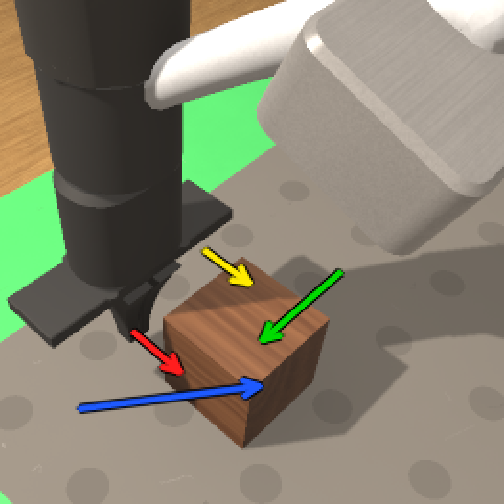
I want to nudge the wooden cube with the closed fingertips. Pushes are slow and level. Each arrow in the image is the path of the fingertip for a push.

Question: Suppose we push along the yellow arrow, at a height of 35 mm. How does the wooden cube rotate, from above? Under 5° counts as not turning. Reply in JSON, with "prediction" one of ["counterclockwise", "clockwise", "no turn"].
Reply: {"prediction": "clockwise"}

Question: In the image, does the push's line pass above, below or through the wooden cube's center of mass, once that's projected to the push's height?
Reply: Above it

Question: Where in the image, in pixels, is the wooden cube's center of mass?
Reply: (242, 352)

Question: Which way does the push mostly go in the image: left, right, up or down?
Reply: right

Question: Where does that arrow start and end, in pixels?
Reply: From (205, 250) to (248, 282)
